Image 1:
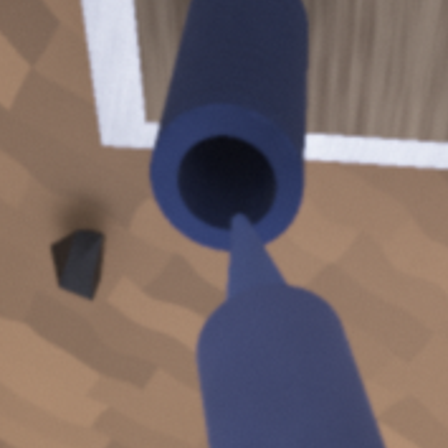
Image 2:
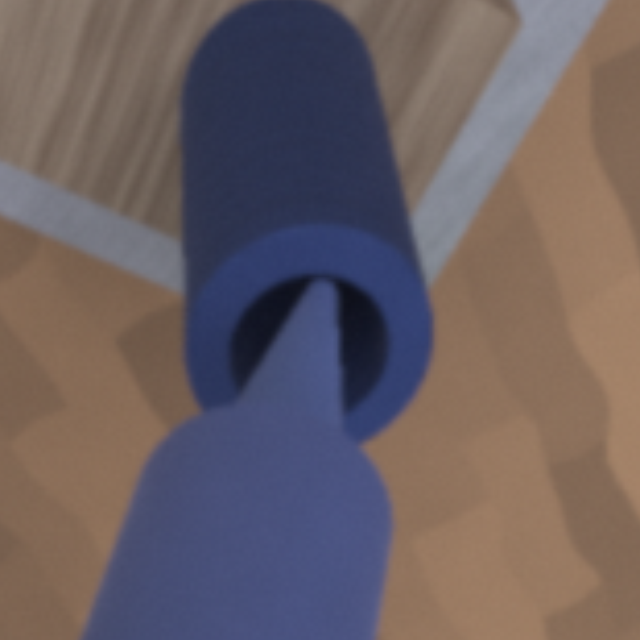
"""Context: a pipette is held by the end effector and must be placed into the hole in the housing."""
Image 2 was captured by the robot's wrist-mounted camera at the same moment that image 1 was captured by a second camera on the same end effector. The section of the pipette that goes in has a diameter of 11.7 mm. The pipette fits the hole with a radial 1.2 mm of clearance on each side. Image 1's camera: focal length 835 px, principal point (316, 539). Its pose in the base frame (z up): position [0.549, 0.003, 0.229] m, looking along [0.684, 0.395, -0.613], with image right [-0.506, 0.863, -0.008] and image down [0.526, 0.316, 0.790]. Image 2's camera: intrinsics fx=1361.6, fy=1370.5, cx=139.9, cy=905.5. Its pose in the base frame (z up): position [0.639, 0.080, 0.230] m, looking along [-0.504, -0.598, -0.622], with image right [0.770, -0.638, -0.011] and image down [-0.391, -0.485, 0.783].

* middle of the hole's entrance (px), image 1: (227, 185)
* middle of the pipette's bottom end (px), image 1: (239, 221)
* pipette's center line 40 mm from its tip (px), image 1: (281, 393)
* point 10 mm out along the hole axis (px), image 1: (221, 225)
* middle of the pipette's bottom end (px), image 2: (321, 293)
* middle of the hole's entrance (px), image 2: (308, 353)
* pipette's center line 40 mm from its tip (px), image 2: (242, 594)
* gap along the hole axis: 0.4 mm
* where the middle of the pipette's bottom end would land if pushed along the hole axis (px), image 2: (321, 290)
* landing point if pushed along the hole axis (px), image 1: (239, 220)
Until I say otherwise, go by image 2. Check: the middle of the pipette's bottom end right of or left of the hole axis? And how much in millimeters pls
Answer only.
right, 1.7 mm
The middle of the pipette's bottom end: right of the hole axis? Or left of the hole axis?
right
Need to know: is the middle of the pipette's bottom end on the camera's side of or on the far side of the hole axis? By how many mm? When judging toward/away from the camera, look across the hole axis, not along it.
camera's side, 5.3 mm
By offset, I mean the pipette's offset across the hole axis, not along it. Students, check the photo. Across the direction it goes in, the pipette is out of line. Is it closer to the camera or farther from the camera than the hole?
Closer
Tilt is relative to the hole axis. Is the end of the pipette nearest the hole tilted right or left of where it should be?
right
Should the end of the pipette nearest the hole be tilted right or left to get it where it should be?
left
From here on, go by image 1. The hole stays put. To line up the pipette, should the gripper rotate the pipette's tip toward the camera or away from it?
Rotate the tip 6.1° toward the camera.
